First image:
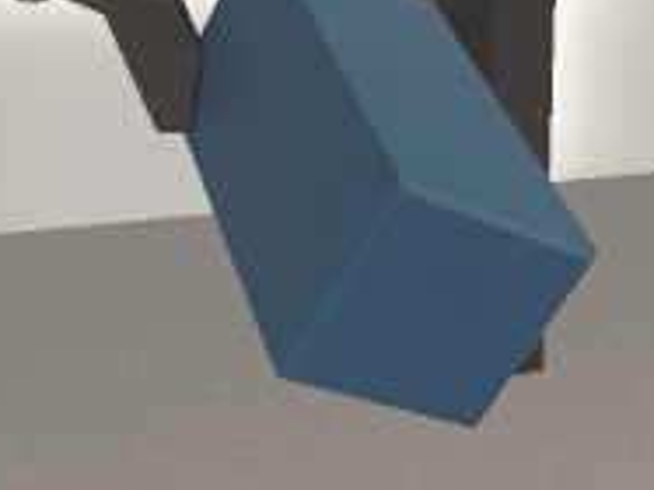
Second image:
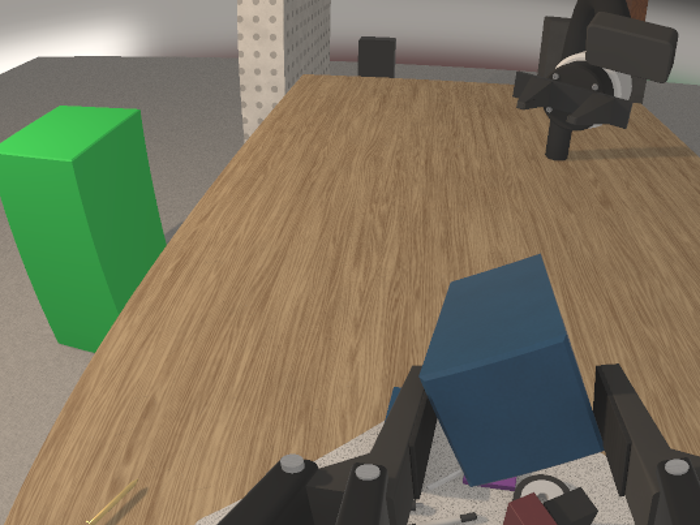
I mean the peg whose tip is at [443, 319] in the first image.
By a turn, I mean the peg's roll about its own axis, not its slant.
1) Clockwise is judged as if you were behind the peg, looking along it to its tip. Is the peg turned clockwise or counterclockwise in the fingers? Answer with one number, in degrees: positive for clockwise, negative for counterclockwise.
-18

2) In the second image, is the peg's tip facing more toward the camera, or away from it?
away
